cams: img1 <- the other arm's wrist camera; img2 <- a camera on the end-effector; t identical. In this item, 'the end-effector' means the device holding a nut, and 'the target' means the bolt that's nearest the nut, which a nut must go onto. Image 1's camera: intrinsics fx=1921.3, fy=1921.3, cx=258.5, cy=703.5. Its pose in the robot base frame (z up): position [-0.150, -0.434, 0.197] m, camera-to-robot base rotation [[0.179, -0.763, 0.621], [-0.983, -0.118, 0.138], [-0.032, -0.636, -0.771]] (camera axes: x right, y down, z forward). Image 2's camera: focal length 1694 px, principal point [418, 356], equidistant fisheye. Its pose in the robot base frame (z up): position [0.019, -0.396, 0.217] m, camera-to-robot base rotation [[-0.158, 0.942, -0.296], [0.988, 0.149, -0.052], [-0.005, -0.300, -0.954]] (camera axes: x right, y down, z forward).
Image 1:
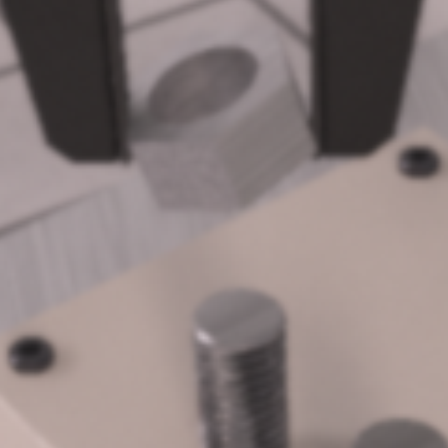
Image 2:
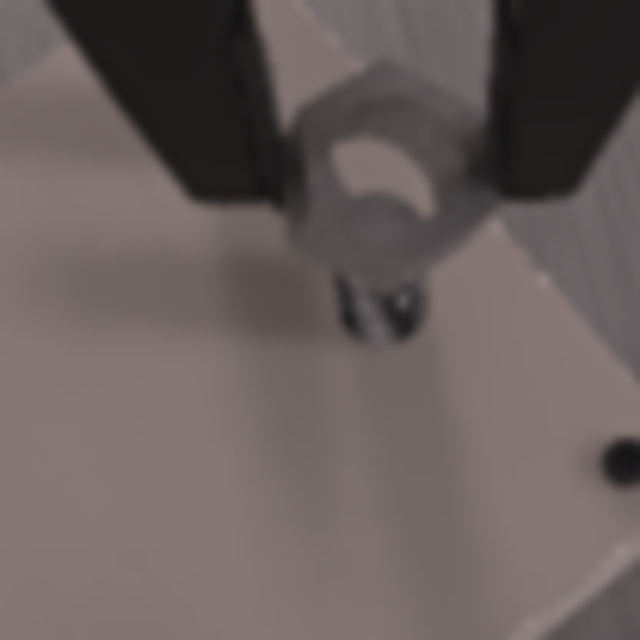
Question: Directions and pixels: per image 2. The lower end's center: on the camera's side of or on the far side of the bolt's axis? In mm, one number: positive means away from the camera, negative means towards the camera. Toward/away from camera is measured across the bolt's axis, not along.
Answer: -3
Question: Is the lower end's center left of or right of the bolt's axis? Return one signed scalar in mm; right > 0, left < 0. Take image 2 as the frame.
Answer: 0
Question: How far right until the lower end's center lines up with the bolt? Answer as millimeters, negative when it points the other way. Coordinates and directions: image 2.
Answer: 0
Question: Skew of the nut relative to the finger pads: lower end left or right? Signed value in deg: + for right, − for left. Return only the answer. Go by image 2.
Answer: -18
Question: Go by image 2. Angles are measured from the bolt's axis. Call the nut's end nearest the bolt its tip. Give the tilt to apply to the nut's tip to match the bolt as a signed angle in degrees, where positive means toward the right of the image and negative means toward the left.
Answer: +18°
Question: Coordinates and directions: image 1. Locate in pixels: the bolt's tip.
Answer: [238, 316]
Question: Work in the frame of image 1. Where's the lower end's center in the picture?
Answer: [233, 156]
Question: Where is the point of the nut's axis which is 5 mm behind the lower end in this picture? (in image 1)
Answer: [210, 103]
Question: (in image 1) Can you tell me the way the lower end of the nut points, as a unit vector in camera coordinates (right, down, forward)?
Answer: [0.34, 0.58, 0.74]
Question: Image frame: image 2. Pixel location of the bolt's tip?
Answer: [377, 235]
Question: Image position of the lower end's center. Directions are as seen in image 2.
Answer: [370, 198]
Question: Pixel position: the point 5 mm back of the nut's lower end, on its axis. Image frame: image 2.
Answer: [391, 168]
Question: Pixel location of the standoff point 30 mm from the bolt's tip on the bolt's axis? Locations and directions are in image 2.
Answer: [364, 54]
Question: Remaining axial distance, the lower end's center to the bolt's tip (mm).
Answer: 14 mm
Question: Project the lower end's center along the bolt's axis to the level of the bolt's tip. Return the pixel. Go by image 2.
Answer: [376, 266]
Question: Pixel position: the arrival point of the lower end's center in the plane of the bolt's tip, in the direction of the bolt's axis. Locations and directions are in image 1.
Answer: [240, 296]
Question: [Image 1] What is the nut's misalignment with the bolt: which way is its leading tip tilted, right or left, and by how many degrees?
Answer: Right, 18 degrees
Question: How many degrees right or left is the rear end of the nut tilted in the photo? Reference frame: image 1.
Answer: 18° left.
